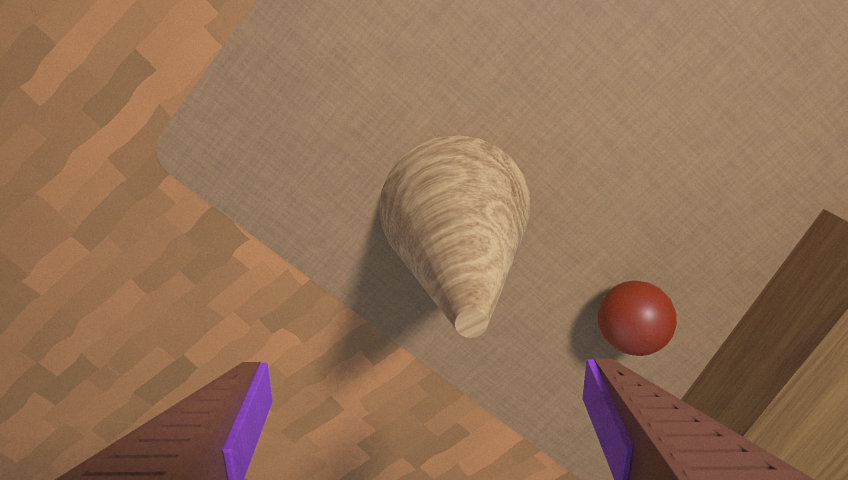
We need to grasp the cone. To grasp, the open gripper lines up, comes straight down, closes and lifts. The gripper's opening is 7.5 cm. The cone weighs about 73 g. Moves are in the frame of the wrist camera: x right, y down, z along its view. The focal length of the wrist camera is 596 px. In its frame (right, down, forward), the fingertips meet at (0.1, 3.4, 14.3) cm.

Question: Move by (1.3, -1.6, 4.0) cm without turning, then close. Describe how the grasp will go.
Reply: It's held firmly, and lifts cleanly.
